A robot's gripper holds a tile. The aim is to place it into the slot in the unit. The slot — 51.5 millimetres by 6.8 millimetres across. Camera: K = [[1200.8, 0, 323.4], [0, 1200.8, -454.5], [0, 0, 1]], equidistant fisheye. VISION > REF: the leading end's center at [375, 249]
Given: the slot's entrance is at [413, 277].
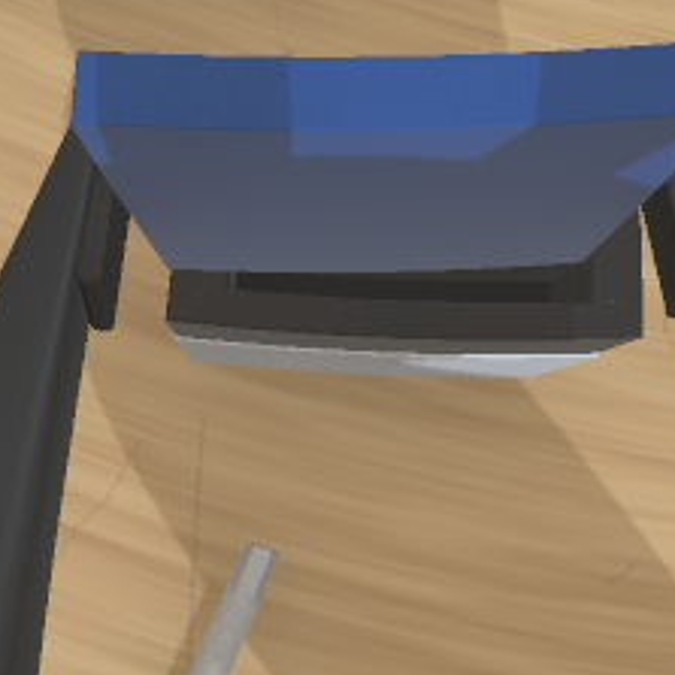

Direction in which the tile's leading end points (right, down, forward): [0.00, 0.70, 0.72]
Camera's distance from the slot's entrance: 18.1 cm

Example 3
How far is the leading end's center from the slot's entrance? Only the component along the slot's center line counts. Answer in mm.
Can't tell exactly from nearly end-on: about 15 to 34 mm. A look from the side would settle it.
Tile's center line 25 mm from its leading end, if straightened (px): [395, 212]
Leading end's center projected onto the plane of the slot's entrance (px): [360, 274]
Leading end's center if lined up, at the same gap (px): [435, 252]

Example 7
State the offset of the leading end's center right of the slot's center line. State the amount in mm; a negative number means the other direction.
-7

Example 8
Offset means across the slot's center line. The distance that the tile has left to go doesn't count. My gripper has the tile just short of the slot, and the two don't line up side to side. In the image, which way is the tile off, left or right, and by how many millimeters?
Left, 7 mm

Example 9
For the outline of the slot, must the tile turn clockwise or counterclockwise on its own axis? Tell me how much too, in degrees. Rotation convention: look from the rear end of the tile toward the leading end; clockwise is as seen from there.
4° clockwise

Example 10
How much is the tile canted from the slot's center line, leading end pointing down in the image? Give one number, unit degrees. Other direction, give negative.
2

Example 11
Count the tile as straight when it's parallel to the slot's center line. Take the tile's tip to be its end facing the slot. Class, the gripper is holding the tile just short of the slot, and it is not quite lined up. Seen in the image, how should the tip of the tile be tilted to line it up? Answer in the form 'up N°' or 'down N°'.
up 2°

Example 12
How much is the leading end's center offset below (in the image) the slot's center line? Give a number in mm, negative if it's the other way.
-1

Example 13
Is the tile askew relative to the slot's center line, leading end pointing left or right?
Right

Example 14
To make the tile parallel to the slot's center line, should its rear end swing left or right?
Right
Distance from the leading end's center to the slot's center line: 7 mm
